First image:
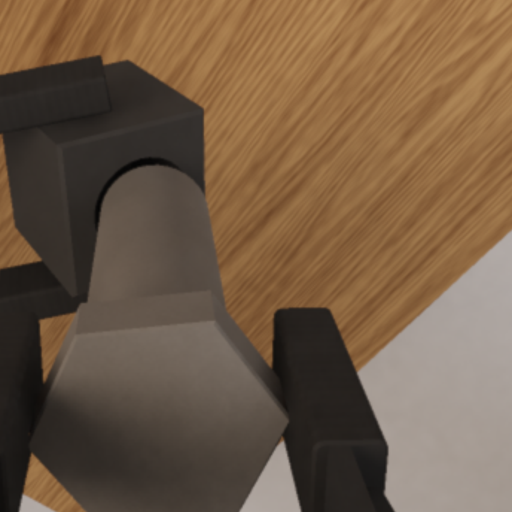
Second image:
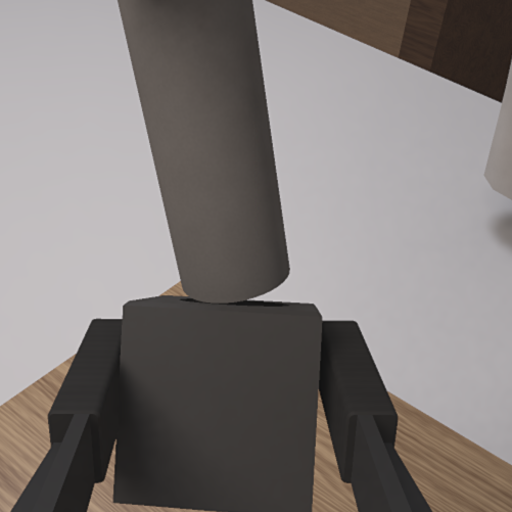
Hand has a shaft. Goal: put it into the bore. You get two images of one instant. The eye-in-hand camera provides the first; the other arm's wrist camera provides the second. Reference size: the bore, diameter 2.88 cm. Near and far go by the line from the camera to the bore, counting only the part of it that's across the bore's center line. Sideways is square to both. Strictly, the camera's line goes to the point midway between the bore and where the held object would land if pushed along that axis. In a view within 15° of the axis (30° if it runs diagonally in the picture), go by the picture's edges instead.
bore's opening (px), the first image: [143, 207]
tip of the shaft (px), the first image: [154, 217]
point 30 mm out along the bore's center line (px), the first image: [198, 256]
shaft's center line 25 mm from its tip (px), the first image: [155, 252]
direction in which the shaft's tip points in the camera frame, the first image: [-0.01, -0.36, 0.93]
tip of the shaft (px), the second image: [235, 275]
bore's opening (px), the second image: [234, 302]
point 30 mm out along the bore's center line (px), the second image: [240, 187]
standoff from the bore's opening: 7 mm
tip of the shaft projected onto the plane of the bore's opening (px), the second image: [234, 302]
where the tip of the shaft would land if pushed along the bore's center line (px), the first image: [143, 206]

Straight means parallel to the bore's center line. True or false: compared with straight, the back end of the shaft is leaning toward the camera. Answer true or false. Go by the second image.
true

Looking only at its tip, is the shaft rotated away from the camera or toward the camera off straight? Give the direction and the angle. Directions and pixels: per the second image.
Away from the camera, 26°

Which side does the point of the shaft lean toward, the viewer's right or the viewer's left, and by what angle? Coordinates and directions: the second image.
The viewer's right, 12°

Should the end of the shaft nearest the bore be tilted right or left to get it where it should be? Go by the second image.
left
